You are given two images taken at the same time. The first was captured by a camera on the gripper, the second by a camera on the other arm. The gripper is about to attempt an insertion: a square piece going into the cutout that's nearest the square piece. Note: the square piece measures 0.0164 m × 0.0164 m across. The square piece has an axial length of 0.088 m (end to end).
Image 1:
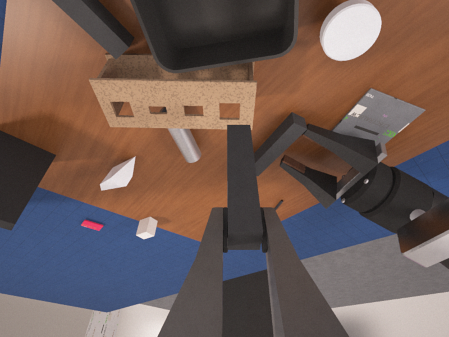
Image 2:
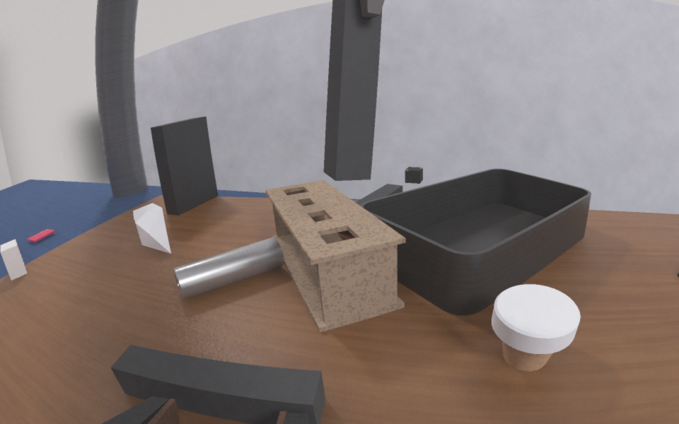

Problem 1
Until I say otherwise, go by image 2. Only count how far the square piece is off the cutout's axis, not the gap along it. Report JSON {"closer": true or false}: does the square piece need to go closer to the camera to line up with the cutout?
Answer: {"closer": false}
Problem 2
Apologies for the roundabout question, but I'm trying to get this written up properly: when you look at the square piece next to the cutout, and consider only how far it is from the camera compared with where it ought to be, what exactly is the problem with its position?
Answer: It's too close to the camera
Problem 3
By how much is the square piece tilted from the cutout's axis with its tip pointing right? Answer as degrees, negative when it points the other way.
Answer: -7
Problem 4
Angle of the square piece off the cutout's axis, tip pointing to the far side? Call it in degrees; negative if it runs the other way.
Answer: -1
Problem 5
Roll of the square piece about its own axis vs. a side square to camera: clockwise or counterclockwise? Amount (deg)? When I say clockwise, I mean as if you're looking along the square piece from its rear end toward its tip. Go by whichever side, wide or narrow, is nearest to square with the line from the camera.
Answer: counterclockwise, 22°
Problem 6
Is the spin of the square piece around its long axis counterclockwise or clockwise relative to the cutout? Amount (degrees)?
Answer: 0°
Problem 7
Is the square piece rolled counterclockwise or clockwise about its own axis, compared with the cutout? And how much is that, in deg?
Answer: 0°
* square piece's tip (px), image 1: (238, 134)
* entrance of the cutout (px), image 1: (229, 111)
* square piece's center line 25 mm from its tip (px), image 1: (239, 156)
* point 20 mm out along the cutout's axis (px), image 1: (229, 128)
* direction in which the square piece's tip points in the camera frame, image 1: [0.00, -0.69, 0.72]
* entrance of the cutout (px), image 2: (337, 234)
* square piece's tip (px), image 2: (346, 175)
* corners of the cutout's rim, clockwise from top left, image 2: (316, 231), (347, 225), (359, 236), (326, 244)
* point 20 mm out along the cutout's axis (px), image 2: (334, 195)
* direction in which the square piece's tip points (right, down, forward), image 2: [-0.05, 0.94, 0.33]
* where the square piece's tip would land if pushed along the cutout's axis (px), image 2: (350, 237)
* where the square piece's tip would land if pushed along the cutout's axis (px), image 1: (238, 107)
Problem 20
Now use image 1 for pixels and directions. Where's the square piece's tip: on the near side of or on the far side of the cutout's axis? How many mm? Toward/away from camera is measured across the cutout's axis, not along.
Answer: near side, 4 mm
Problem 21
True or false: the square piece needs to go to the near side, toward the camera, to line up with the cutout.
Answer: False
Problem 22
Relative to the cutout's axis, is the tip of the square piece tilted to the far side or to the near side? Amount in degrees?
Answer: far side, 7°
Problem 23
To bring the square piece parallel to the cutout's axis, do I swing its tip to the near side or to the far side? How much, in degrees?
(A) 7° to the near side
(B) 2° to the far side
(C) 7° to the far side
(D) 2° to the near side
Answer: A
